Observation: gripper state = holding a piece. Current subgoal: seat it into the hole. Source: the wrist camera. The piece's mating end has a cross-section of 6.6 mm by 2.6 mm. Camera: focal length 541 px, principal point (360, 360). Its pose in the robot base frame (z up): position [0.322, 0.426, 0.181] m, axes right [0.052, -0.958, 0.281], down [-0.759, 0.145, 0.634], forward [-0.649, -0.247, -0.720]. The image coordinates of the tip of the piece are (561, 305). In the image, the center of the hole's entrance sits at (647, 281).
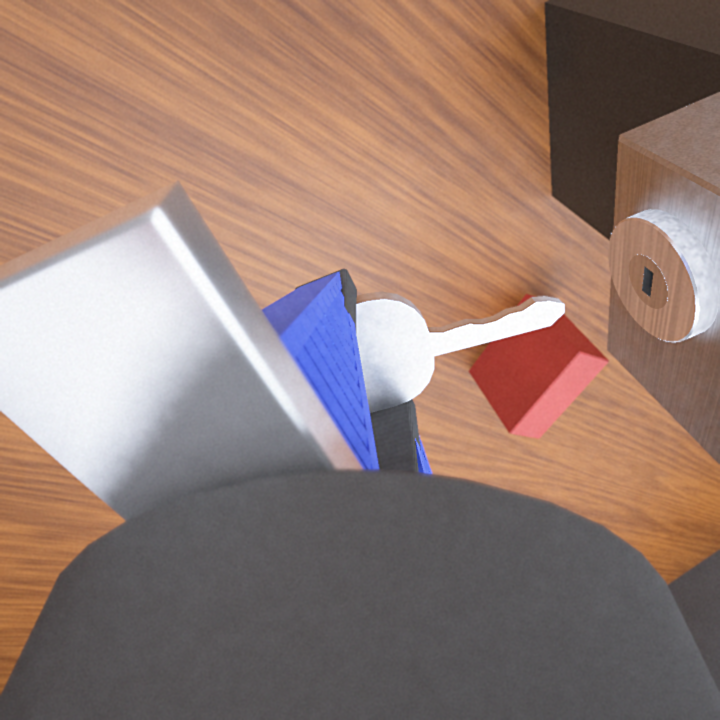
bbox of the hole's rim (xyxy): [642, 265, 653, 297]
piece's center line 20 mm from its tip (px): (469, 329)
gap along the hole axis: 19.8 mm
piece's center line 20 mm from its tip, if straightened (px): (475, 342)
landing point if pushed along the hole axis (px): (646, 268)
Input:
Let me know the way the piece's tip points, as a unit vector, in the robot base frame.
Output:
[0.26, -0.96, 0.13]
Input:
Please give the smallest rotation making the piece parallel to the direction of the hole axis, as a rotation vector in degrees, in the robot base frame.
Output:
[7, 3, 5]
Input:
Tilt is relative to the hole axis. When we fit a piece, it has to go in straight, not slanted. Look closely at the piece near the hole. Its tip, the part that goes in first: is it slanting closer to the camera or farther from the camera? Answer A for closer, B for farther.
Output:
A
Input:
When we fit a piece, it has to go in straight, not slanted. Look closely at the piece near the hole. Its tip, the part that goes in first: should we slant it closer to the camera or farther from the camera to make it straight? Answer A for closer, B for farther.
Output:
B
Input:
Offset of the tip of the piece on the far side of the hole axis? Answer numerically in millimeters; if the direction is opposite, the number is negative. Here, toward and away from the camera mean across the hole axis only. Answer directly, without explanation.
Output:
-1.7
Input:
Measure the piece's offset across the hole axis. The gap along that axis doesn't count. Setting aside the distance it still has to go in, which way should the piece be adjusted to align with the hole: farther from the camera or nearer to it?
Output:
Farther
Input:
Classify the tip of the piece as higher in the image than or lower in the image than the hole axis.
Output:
higher
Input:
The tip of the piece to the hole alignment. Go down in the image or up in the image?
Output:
down
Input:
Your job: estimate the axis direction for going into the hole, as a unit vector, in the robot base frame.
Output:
[0.34, -0.94, 0.00]
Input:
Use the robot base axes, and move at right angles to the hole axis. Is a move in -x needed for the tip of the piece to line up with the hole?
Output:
yes
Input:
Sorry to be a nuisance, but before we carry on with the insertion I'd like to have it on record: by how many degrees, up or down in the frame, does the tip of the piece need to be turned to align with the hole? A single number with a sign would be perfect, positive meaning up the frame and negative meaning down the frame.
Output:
+9°
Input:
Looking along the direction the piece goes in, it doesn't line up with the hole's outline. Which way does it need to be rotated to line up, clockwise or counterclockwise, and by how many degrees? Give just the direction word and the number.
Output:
clockwise 11
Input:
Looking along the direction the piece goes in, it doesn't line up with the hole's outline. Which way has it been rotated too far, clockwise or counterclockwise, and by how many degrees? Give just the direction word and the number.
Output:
counterclockwise 11
